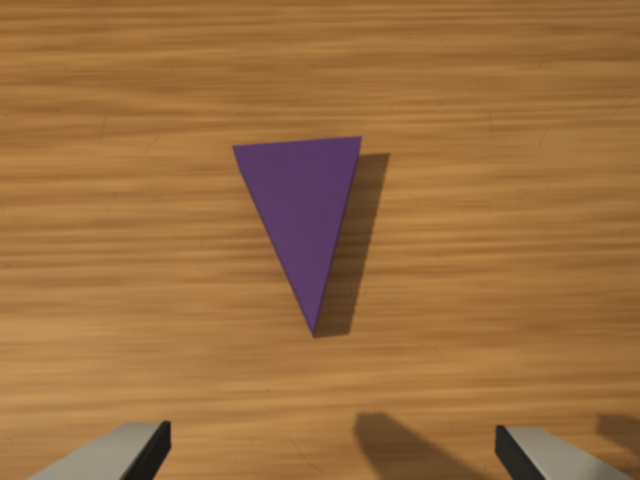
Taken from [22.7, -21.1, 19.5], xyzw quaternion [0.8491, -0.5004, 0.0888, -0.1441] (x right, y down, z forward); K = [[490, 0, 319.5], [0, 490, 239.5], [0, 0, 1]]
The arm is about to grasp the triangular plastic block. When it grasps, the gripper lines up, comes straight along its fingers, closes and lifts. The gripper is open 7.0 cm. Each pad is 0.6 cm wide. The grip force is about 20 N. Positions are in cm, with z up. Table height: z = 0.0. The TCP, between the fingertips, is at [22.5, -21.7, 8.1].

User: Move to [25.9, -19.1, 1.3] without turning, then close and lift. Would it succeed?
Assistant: Yes.
